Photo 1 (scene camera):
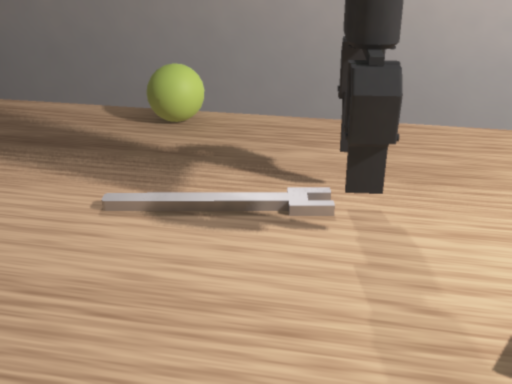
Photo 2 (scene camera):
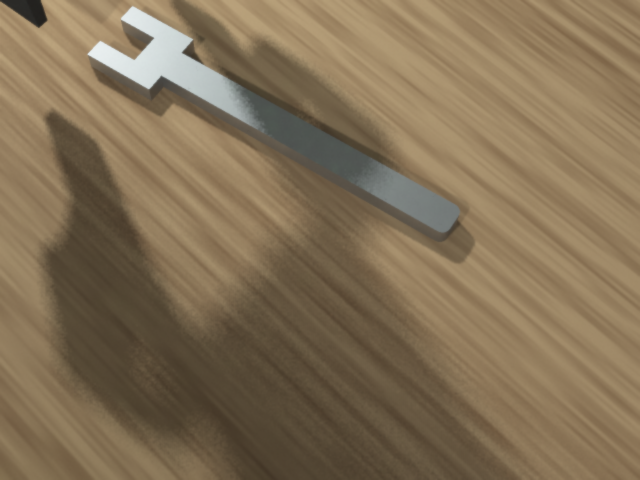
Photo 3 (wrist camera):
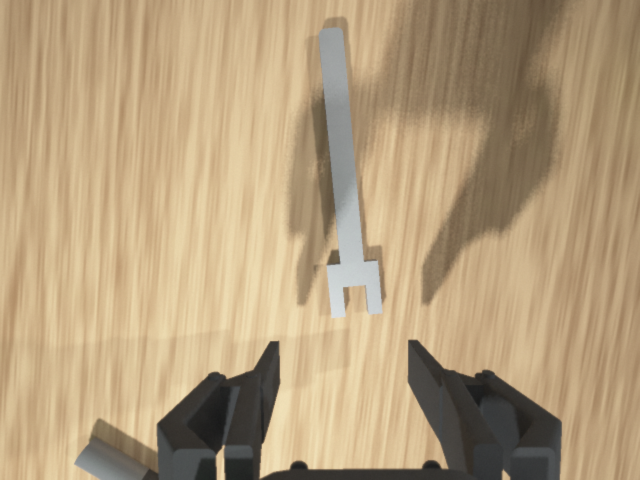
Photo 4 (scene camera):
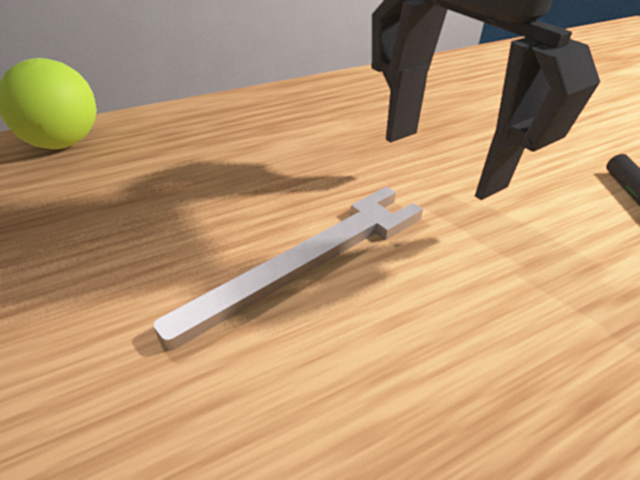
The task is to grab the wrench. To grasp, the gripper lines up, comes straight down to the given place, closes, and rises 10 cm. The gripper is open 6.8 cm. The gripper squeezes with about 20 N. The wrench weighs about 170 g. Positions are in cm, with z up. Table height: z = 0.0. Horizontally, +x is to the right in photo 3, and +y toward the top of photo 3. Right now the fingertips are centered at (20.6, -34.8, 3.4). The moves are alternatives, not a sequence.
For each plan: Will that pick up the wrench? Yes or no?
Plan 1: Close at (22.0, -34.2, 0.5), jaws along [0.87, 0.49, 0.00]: No
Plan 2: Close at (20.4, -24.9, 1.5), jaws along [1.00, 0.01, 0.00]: No
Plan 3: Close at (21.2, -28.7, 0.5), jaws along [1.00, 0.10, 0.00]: Yes
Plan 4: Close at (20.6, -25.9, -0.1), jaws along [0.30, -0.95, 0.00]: No
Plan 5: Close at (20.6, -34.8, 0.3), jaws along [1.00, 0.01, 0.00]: No
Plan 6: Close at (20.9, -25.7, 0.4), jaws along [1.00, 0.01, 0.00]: Yes
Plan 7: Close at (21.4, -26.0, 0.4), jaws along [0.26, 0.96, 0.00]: No
